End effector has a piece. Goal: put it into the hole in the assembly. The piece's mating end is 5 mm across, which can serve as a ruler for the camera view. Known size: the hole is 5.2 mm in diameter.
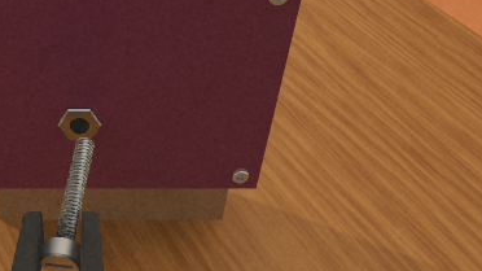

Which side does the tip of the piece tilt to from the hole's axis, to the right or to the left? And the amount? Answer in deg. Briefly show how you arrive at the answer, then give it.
Tip at (85, 143)
30 mm back along its center line: (64, 238)
If it were straight, that would be at (82, 226)
The difference has a component of 17.5 px to the left
At about 4.31 px/mm, that's 17.5 / 4.31 = 4.1 mm
Its back end leans asin(4.1 / 30) = 8° that way, so its tip points to the right
Answer: right, 8°
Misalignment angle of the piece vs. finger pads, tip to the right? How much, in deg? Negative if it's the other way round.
8
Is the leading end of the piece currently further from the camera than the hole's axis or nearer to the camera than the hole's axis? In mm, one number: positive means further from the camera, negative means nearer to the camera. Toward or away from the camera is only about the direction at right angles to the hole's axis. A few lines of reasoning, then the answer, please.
Tip at (85, 143), hole at (79, 126)
Gap along the axis ≈ 6.9 mm
Pushed straight in, it lands at (85, 126)
Its miss has a component of 0.2 px further from the camera
Scale that way ≈ 3.07 px/mm
Offset = 0.2 / 3.07 = 0.1 mm
Answer: 0.1
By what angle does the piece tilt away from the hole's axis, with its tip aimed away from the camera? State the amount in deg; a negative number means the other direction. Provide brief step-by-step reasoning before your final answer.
Tip at (85, 143)
30 mm back along its center line: (64, 238)
If it were straight, that would be at (82, 226)
The difference has a component of 15.1 px further from the camera
At about 2.97 px/mm, that's 15.1 / 2.97 = 5.1 mm
Its back end leans asin(5.1 / 30) = 10° that way, so its tip points nearer to the camera
Answer: -10
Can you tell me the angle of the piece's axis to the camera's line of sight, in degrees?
49°
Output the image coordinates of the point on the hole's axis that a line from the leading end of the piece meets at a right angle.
(78, 142)
